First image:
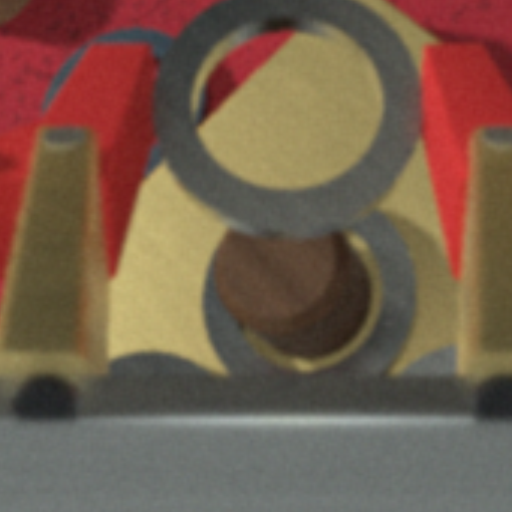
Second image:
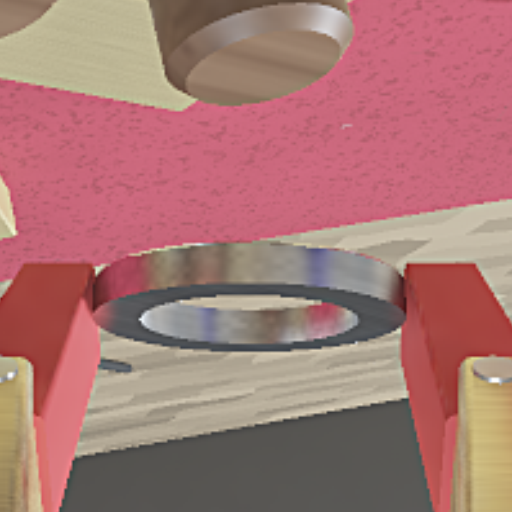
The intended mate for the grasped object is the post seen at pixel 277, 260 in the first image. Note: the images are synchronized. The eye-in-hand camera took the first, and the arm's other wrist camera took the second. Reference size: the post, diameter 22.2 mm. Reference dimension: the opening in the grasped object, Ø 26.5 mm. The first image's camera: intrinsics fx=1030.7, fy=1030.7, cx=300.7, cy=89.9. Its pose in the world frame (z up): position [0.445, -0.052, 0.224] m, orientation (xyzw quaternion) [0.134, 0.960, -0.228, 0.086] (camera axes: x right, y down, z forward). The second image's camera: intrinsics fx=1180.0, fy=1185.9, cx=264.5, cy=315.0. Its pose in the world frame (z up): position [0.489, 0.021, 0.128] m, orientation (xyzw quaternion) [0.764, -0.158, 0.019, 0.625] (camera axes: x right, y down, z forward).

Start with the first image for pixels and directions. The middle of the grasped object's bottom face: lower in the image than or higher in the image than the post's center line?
Higher
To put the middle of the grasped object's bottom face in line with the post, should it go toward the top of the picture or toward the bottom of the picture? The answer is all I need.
Down
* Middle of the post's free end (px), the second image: [263, 70]
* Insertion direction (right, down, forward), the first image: [0.23, 0.42, 0.88]
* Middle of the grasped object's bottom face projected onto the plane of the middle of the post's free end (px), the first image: [317, 162]
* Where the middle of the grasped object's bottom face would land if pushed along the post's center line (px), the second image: [213, 134]
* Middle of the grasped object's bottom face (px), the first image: [288, 113]
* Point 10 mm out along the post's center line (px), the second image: [284, 151]
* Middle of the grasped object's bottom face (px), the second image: [249, 284]
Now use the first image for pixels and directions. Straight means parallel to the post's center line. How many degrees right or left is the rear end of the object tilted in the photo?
13° right.
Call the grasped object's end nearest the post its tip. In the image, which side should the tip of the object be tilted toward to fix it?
Right
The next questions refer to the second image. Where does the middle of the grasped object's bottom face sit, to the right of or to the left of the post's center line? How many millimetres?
Left, 8 mm
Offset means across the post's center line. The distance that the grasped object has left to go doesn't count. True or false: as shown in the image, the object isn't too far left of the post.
False
